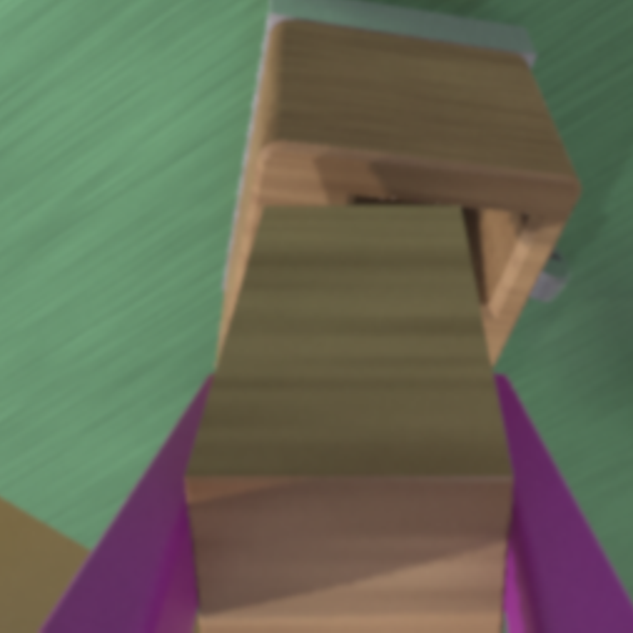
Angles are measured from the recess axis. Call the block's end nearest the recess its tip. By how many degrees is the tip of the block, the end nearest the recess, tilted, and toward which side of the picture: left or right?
2.9° to the right
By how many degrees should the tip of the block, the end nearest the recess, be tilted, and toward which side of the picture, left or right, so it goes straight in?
2.9° to the left
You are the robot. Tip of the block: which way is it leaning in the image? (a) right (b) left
a
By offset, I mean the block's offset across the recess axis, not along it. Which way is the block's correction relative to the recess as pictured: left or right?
Right
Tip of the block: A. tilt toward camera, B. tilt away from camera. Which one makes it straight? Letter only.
A
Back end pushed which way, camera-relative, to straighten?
Away from the camera.
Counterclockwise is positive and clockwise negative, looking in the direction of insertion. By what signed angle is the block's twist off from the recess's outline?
+12.4°
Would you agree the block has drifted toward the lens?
Yes
